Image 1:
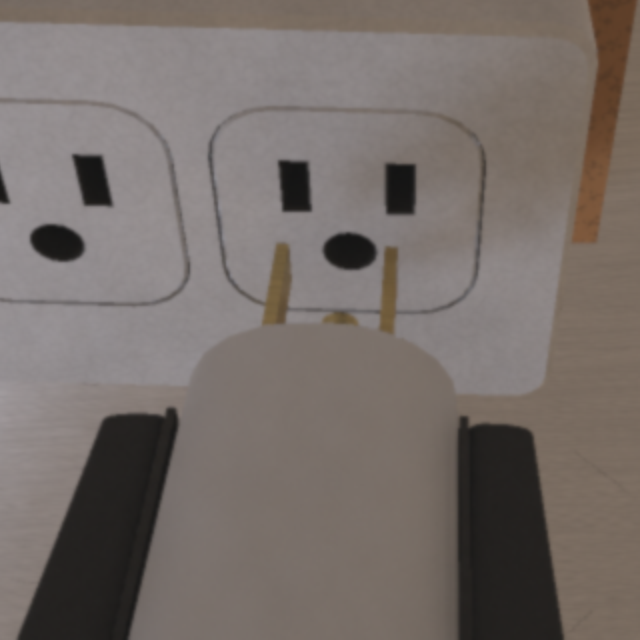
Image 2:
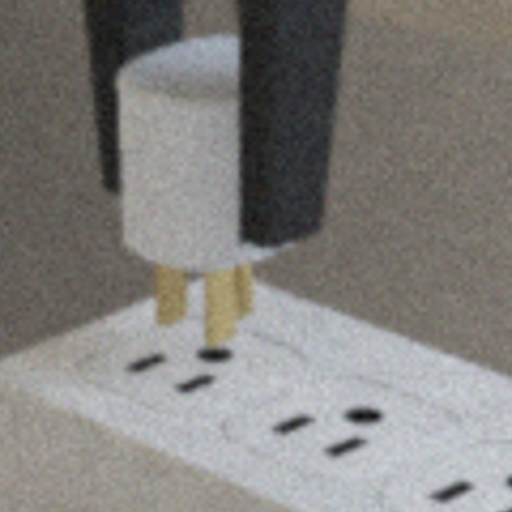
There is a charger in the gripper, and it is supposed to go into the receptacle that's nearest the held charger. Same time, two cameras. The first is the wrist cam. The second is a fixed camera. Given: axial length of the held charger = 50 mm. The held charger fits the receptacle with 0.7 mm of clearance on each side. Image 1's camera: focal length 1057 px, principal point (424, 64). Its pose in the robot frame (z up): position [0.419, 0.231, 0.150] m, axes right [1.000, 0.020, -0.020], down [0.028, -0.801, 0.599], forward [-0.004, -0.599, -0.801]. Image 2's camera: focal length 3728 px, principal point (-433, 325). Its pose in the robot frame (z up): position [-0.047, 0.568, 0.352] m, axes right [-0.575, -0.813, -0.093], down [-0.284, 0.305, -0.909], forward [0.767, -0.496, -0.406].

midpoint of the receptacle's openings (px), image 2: (191, 364)
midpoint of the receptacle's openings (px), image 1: (348, 218)

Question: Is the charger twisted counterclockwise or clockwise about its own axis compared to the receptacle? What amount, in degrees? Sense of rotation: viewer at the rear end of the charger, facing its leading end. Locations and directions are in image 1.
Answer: 0°
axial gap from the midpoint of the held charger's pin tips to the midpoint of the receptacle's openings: 6.4 mm

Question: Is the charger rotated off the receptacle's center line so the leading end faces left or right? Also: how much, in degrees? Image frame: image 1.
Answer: 0°
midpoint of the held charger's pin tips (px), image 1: (339, 290)
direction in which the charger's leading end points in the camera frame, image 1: [0.02, -0.60, 0.80]
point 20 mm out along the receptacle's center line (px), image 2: (188, 264)

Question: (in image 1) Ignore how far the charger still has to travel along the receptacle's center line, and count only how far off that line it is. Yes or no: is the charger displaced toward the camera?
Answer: No

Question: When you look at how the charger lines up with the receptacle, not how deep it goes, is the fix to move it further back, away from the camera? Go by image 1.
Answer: No
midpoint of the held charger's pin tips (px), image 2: (217, 324)
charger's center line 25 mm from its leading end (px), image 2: (213, 198)
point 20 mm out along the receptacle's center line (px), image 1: (334, 350)
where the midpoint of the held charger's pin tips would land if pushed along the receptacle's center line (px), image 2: (217, 356)
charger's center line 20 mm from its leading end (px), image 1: (323, 434)
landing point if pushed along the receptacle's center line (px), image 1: (343, 251)
